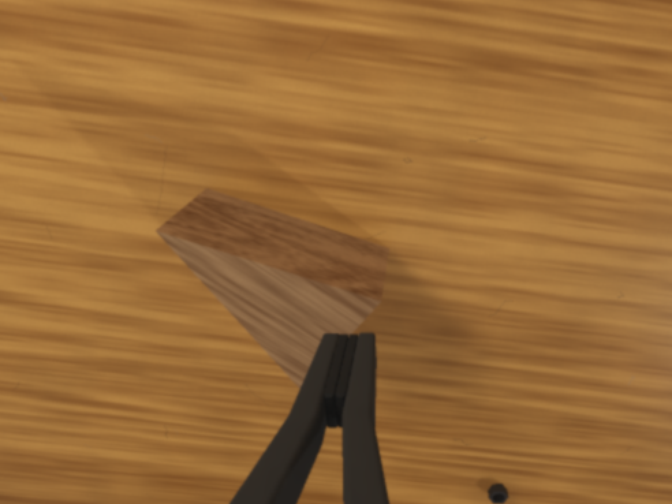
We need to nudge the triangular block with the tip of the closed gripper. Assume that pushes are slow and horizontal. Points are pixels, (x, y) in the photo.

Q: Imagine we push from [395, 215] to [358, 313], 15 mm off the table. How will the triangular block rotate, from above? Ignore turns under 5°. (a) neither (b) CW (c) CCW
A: b
